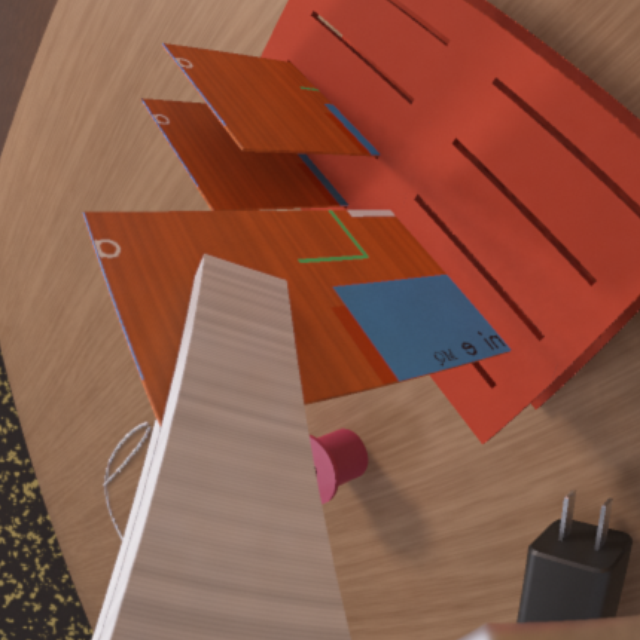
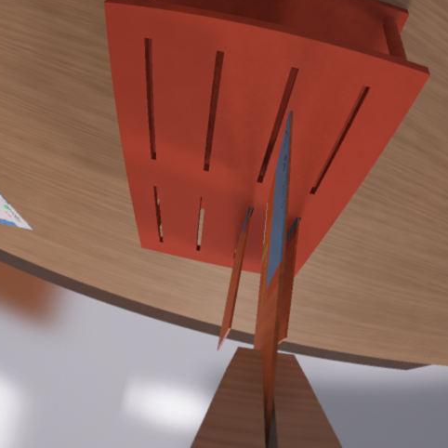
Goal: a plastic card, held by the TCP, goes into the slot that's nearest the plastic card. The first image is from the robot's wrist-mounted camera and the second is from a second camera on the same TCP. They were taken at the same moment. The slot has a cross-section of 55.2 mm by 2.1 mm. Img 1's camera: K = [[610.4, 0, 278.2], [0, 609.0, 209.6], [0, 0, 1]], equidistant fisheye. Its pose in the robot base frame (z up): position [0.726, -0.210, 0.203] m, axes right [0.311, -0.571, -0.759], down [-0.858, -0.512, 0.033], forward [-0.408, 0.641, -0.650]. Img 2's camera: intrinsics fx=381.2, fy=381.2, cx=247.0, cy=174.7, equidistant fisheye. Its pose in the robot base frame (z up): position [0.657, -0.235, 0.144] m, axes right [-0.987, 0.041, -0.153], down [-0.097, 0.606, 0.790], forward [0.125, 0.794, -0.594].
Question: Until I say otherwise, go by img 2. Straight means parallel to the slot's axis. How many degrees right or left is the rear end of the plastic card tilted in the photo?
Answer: 3° right.
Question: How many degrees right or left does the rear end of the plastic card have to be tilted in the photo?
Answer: 3° left.
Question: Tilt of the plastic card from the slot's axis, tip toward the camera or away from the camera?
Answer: toward
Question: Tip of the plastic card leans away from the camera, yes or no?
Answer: No
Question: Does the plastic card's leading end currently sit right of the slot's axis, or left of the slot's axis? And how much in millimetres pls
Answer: right, 2.3 mm
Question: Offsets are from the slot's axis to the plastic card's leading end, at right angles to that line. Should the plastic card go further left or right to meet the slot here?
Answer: left
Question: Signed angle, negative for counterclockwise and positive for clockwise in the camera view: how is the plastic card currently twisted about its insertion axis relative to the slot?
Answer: -5°
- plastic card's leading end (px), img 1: (446, 275)
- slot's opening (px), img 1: (476, 263)
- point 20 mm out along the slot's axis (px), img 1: (435, 272)
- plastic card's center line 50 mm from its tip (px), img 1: (283, 292)
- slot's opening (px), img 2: (274, 134)
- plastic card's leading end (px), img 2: (277, 166)
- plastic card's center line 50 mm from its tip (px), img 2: (263, 337)
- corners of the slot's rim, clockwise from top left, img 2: (291, 67), (298, 69), (262, 182), (256, 181)
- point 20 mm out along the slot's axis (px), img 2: (267, 184)
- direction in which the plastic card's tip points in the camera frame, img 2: [0.10, -0.87, 0.49]
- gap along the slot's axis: 12.7 mm
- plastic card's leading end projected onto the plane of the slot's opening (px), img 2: (281, 135)
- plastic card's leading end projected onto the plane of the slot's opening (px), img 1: (471, 269)
